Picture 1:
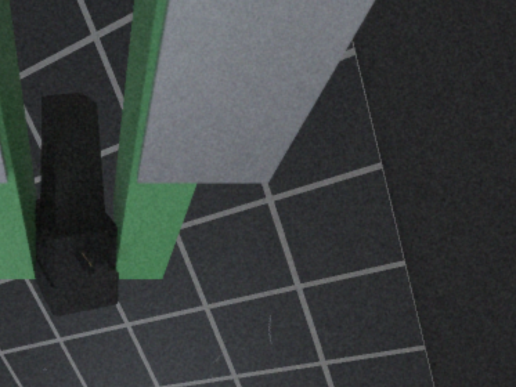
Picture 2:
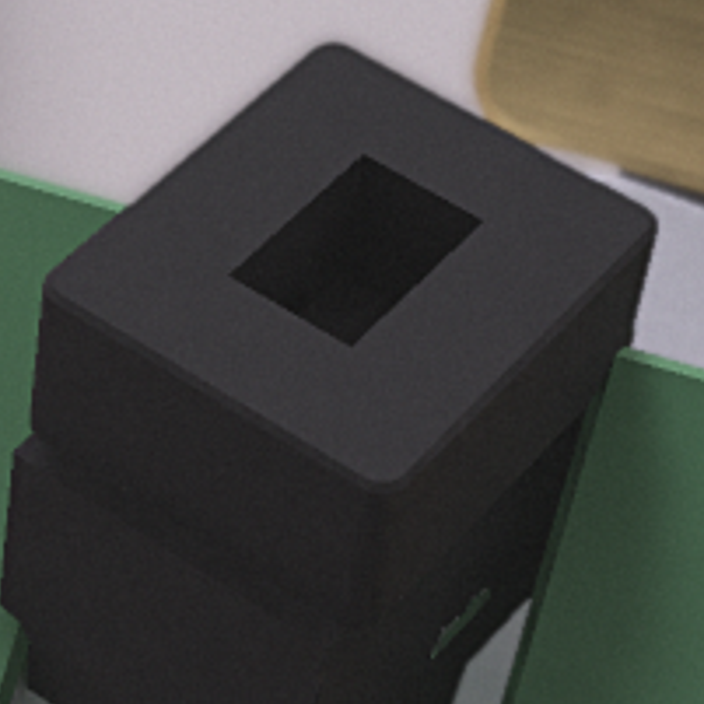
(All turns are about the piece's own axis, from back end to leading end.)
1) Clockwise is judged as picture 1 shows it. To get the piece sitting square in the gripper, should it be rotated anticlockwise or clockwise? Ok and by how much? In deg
18 degrees clockwise

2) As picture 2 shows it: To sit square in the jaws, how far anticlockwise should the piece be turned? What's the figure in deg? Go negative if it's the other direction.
+18

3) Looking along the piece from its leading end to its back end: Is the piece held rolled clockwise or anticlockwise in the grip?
Clockwise
